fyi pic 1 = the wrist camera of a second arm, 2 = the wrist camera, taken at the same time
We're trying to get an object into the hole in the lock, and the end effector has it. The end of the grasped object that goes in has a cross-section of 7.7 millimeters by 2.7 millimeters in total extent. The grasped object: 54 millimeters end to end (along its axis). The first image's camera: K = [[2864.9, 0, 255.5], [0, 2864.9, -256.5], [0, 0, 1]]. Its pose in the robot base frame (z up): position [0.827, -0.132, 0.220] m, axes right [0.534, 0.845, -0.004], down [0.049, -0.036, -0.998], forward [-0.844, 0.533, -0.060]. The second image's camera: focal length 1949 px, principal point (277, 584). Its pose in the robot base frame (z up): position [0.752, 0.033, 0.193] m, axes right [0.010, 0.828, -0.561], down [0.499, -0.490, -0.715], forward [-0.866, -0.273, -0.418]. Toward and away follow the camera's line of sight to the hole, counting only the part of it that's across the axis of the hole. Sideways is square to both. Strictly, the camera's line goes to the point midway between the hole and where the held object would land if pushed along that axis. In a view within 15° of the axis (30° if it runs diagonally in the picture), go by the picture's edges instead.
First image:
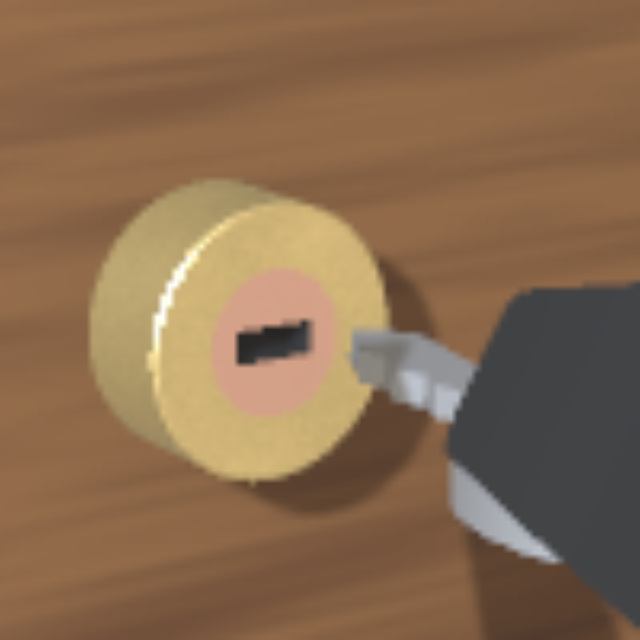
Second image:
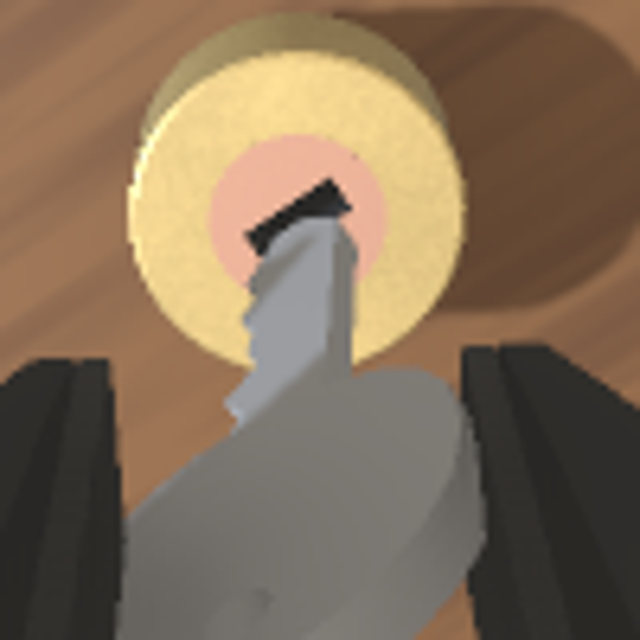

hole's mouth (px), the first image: (274, 342)
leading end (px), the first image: (362, 345)
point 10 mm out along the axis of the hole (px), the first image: (335, 368)
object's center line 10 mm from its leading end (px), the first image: (419, 375)
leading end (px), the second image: (301, 241)
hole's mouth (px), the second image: (297, 221)
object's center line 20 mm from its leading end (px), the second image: (287, 373)
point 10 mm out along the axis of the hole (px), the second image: (300, 268)
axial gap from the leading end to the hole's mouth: 11.8 mm
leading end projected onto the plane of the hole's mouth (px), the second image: (298, 187)
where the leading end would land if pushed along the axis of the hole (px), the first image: (289, 316)
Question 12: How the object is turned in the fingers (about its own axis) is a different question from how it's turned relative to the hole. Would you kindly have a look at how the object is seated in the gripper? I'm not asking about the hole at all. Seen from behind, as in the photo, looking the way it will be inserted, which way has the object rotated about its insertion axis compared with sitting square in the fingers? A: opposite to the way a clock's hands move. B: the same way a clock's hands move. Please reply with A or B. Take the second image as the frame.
A
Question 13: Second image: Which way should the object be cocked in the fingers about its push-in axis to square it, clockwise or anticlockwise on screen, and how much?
clockwise, 31°
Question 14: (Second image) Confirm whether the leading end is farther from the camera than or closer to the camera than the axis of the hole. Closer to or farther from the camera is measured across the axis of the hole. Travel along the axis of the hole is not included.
closer
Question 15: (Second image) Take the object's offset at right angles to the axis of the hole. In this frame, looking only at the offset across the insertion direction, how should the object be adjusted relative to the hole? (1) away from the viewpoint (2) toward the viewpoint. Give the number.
1
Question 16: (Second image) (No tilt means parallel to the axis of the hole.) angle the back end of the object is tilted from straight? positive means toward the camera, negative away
-4°
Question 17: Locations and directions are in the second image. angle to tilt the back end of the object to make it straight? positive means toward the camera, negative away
+4°
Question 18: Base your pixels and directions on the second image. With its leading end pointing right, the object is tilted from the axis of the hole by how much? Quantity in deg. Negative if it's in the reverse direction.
+4
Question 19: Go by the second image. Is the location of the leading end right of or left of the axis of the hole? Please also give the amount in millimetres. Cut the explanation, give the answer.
0.2 mm right
